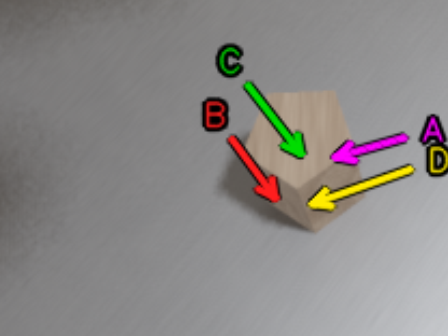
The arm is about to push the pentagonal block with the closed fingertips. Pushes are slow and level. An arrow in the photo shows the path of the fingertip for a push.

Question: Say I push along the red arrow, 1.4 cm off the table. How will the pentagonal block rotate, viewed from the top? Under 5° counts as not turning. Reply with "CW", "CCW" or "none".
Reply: CCW
